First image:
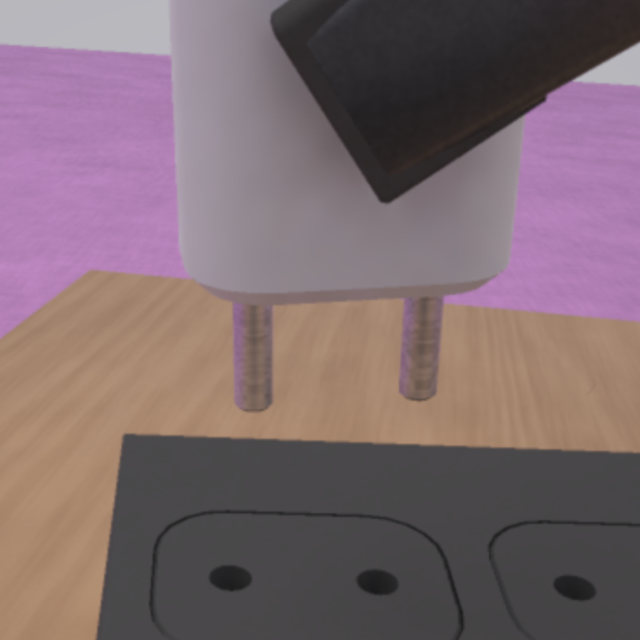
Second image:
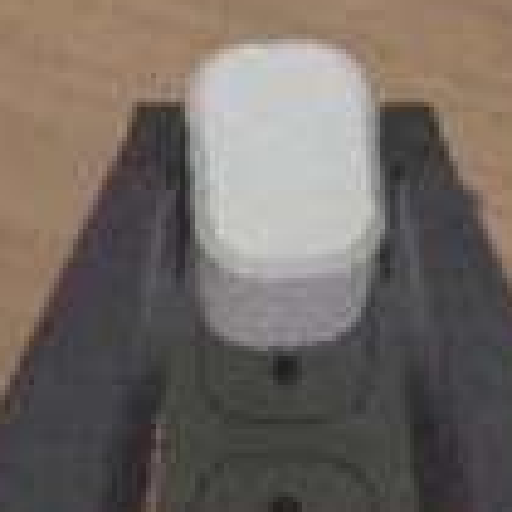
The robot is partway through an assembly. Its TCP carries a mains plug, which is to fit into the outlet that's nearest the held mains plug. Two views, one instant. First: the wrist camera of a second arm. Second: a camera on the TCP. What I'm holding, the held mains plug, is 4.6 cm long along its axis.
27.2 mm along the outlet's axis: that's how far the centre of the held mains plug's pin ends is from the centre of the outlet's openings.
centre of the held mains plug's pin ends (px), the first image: (336, 400)
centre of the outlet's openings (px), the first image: (304, 580)
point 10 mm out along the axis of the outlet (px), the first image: (311, 515)
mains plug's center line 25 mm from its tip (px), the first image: (342, 180)
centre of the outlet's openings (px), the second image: (285, 319)
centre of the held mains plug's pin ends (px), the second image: (272, 280)
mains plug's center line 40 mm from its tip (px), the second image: (283, 169)
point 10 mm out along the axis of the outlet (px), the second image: (286, 303)
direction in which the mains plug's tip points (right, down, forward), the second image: [-0.06, 0.60, 0.80]
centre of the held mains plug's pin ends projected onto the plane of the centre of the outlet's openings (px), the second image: (273, 325)
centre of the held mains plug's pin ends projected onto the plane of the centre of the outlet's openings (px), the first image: (314, 590)
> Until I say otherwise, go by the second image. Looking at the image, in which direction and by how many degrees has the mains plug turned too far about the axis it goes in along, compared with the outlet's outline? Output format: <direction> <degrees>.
counterclockwise 5.7
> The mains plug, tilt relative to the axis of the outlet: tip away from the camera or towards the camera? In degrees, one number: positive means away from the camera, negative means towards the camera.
-3.9
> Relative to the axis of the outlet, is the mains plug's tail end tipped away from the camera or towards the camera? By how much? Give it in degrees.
away, 3.9°
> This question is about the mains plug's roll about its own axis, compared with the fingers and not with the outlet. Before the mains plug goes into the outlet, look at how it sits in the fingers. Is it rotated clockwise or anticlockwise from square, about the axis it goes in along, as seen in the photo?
It's rotated anticlockwise from square.
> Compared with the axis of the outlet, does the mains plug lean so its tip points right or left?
left
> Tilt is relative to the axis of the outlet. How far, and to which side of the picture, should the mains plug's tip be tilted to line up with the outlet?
2.4° to the right
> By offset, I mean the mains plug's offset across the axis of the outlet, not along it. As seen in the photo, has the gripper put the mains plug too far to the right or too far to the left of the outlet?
It has put it too far to the left.
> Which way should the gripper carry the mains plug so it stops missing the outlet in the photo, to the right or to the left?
It should carry it to the right.
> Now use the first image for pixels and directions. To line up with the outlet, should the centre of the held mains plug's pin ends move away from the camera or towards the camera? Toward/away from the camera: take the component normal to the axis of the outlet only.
away
